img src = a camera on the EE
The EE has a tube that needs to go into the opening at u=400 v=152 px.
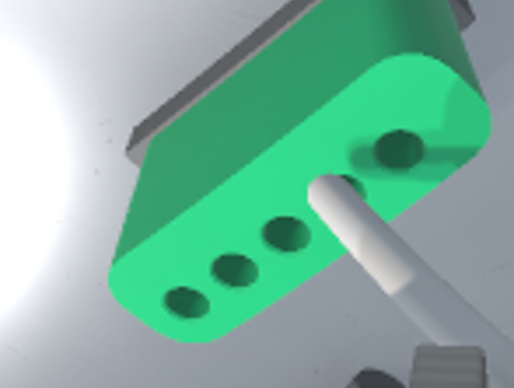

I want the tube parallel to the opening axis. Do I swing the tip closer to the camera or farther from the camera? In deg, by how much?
0 deg
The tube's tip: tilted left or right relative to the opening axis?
Left
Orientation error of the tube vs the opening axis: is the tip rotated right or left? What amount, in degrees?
Left, 24 deg
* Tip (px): (325, 190)
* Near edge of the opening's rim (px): (398, 131)
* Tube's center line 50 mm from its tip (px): (477, 347)
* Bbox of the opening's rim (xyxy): [375, 131, 425, 171]
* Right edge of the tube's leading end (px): (343, 185)
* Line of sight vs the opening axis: 33 deg
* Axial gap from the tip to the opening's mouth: 12.2 mm
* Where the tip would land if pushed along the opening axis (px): (324, 156)
